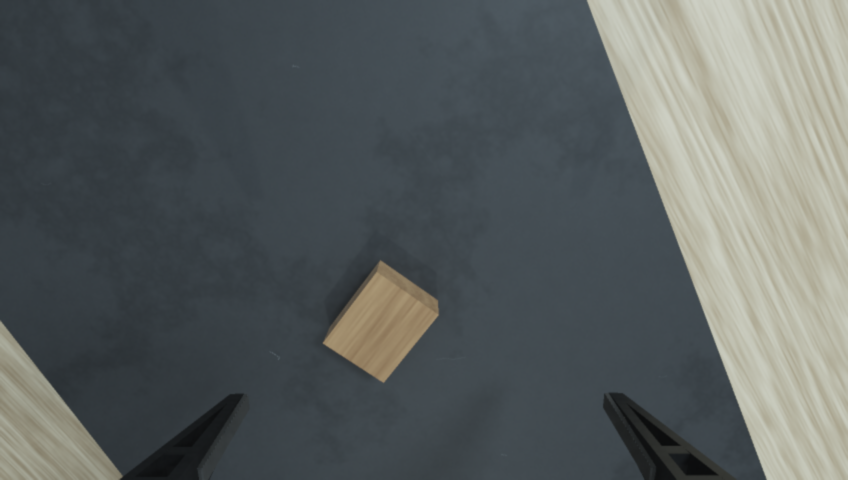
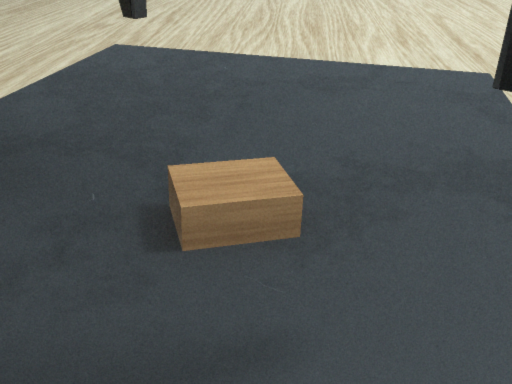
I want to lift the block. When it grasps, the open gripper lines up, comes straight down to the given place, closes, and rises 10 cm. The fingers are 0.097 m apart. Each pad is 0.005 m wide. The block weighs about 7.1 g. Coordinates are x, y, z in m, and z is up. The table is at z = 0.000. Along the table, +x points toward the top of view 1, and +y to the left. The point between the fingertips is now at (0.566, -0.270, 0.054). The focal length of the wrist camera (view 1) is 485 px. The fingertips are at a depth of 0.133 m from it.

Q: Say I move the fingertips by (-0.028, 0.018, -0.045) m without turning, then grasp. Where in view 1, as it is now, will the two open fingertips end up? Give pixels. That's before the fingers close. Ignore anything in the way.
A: (249, 395) and (505, 395)

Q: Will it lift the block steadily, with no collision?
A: No.
